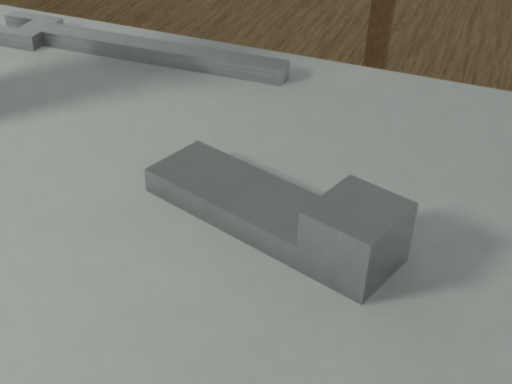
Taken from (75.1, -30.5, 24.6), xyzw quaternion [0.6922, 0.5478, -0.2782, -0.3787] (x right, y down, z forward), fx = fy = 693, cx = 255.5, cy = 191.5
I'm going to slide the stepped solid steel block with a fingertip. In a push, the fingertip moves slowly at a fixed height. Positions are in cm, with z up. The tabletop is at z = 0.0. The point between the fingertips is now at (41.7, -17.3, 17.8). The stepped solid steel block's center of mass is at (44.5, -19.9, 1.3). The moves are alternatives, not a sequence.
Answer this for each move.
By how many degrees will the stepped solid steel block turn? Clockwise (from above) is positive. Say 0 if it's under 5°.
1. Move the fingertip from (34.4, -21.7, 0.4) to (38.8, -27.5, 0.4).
-27
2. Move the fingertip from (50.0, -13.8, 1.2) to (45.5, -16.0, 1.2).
-14
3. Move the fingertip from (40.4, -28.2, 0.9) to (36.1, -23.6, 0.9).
25
